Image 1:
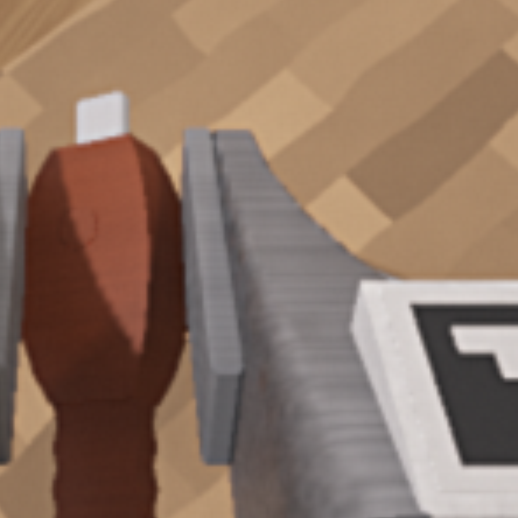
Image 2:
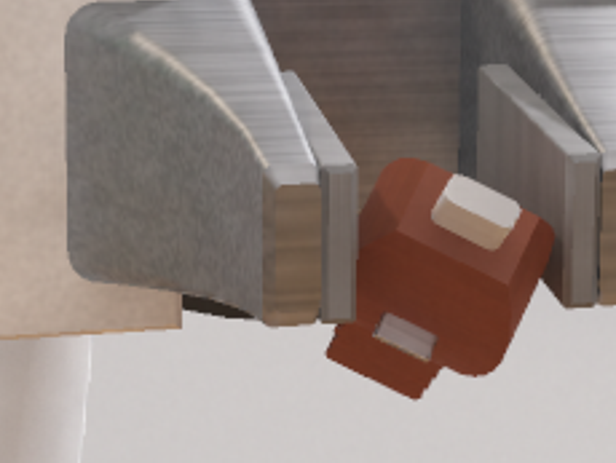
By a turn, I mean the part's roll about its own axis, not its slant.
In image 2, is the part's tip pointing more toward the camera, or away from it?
toward

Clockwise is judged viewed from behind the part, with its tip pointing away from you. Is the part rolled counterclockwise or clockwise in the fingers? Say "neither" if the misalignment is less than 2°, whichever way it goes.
counterclockwise
